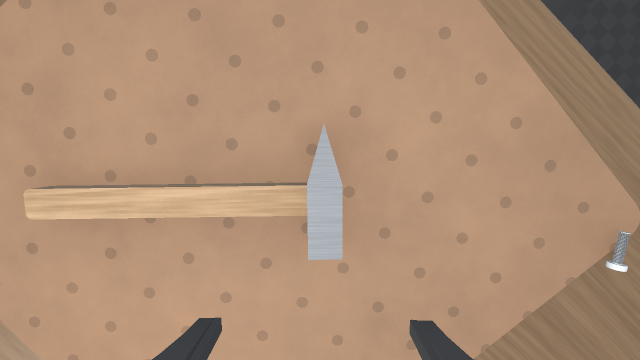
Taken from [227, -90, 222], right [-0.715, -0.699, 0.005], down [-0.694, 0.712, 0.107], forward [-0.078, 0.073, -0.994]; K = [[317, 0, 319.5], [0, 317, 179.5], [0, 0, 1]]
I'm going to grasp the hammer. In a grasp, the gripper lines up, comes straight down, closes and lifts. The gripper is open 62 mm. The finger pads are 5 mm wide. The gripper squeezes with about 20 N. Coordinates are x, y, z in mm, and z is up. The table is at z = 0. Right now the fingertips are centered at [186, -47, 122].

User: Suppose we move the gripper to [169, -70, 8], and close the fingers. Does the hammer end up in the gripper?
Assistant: No.

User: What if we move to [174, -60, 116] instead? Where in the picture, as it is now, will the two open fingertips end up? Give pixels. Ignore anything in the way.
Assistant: [278, 312] and [455, 314]
